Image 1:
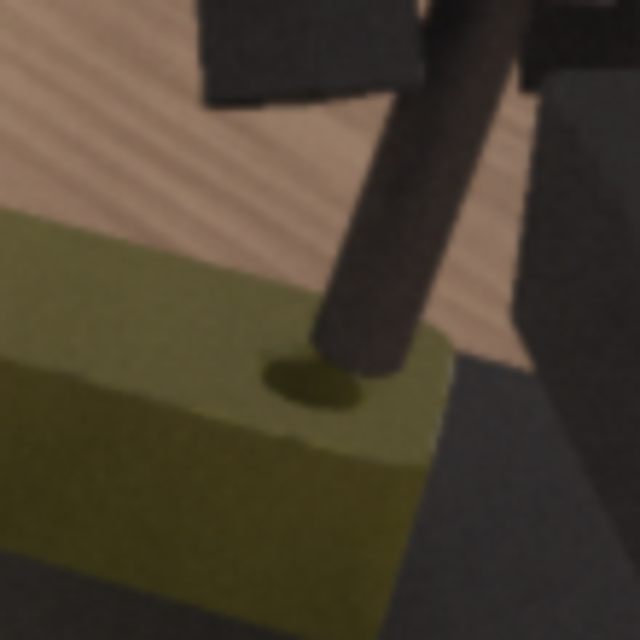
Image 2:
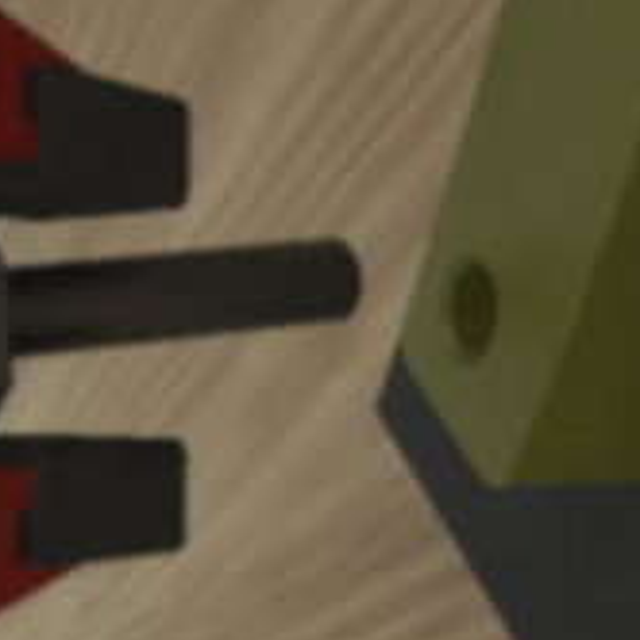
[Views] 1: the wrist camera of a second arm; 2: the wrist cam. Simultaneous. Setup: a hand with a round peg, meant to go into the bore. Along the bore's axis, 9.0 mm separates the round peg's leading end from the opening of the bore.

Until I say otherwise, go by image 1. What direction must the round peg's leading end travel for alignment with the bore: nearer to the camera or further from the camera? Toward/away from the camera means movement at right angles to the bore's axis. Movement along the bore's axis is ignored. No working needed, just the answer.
Further
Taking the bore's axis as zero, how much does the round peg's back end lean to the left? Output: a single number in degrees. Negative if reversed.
-4
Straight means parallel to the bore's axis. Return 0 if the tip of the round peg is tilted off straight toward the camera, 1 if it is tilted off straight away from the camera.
0
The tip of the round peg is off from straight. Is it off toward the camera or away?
toward
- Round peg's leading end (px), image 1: (353, 357)
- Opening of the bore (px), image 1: (315, 376)
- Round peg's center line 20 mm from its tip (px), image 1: (425, 158)
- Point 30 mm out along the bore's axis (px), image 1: (391, 98)
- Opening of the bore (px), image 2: (466, 309)
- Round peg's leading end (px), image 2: (344, 278)
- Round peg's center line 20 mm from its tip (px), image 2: (168, 296)
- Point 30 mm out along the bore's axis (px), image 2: (185, 300)
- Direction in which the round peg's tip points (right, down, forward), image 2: [0.94, -0.10, 0.33]
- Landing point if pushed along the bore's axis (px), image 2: (419, 281)
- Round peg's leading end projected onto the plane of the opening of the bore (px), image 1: (330, 439)
